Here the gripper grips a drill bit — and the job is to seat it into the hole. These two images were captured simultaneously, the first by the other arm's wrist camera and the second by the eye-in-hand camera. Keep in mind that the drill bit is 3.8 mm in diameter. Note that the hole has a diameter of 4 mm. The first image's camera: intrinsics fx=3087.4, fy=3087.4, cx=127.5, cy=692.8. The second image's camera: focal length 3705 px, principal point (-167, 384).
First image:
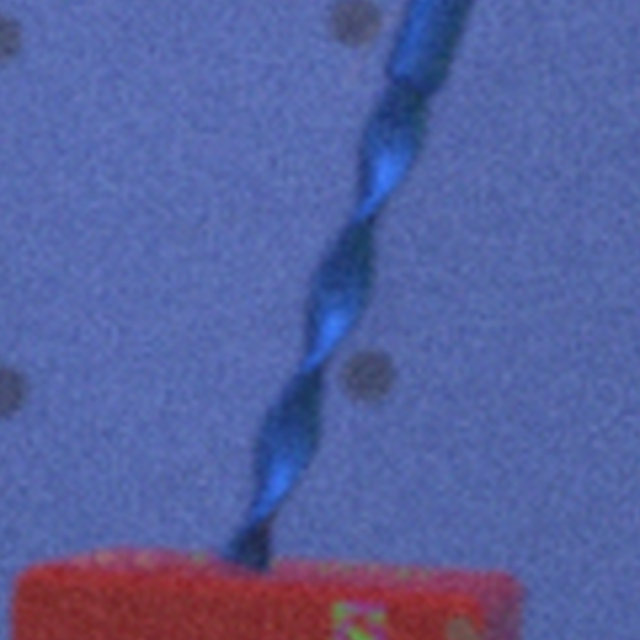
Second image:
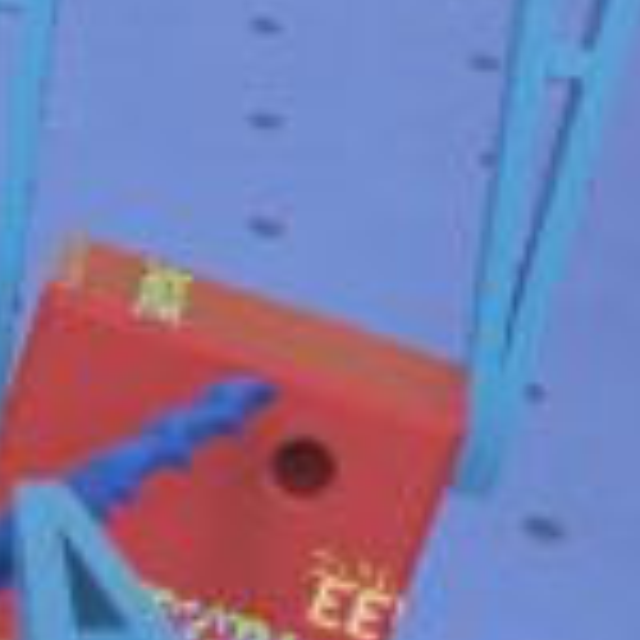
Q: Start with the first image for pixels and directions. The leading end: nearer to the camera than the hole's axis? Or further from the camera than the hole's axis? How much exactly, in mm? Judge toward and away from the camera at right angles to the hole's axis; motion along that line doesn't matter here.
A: 4.8 mm nearer
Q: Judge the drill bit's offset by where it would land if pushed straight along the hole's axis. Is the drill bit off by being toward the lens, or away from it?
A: Toward the lens, 4.8 mm.
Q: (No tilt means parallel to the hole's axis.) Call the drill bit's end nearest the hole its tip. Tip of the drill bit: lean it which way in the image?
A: Right
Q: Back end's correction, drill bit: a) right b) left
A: b
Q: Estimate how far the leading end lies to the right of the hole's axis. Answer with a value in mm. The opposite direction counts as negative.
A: 3.9
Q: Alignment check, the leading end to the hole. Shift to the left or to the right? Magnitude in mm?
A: 3.9 mm left
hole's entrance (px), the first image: (180, 568)
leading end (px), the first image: (243, 566)
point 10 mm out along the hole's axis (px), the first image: (189, 408)
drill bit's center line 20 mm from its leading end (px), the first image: (352, 253)
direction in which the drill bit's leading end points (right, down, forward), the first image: [-0.32, 0.94, 0.12]
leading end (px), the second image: (252, 395)
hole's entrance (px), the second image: (301, 472)
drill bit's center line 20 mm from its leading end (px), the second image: (146, 461)
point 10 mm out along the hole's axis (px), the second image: (296, 518)
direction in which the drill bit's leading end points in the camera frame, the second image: [0.42, -0.19, 0.89]
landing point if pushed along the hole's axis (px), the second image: (253, 392)
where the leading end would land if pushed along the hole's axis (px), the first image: (242, 577)
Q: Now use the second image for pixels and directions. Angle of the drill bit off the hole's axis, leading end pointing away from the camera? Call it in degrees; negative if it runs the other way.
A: 1
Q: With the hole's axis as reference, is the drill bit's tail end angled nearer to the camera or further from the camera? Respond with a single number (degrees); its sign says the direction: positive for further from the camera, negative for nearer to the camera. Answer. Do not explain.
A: -1
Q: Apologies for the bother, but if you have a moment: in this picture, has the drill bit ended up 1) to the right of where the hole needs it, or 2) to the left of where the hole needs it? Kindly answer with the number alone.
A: 2
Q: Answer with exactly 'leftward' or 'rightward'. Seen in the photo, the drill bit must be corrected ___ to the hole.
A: rightward
